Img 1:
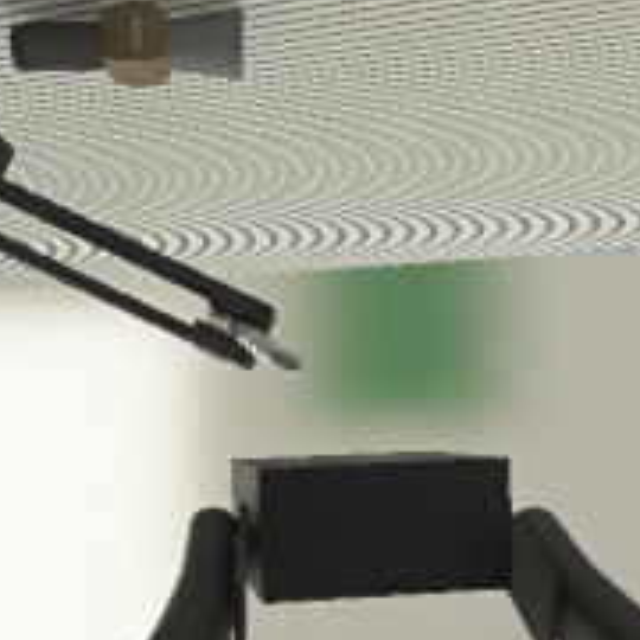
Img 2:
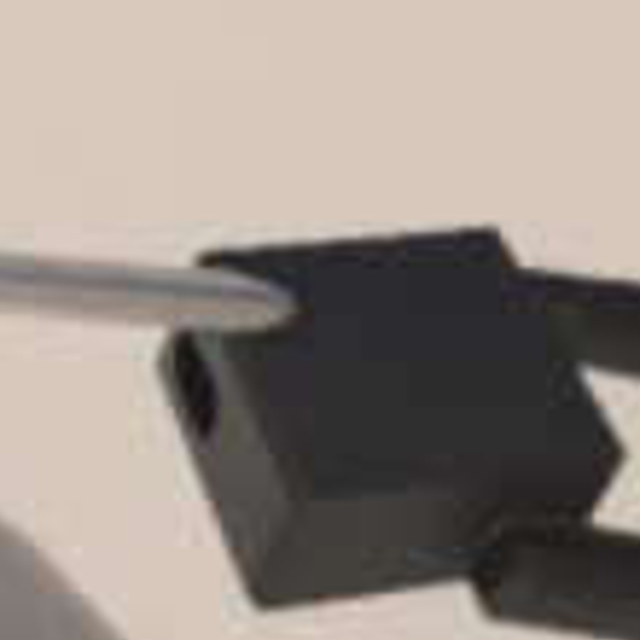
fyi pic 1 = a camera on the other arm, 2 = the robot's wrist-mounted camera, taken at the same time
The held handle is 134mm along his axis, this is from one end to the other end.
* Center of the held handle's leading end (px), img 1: (285, 361)
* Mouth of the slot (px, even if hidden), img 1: (369, 507)
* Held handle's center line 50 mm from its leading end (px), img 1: (252, 338)
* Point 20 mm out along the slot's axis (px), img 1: (343, 499)
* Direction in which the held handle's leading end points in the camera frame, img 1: [0.12, 0.15, -0.98]
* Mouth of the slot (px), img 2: (195, 384)
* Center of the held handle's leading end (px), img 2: (277, 303)
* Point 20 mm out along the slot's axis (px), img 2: (4, 400)
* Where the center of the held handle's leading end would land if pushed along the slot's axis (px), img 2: (312, 300)
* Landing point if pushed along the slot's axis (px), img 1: (288, 360)
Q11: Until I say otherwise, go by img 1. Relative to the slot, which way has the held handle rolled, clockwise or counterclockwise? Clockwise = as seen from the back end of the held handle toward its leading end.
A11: Counterclockwise
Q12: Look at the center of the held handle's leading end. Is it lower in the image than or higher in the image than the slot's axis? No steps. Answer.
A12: Higher
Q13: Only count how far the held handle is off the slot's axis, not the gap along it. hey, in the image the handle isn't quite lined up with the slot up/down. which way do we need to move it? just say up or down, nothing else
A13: down
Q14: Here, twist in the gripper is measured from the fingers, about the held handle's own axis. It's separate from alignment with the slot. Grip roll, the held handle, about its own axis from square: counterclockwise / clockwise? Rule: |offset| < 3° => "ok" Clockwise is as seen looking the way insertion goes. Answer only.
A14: ok
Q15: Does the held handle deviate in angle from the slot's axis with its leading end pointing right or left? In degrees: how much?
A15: Left, 0.4°
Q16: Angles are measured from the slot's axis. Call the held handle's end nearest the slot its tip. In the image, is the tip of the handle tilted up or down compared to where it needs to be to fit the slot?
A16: down
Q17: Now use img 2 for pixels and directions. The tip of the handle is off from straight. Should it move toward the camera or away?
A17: toward
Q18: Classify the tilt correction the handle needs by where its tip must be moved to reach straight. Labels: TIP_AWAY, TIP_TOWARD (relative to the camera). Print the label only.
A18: TIP_TOWARD
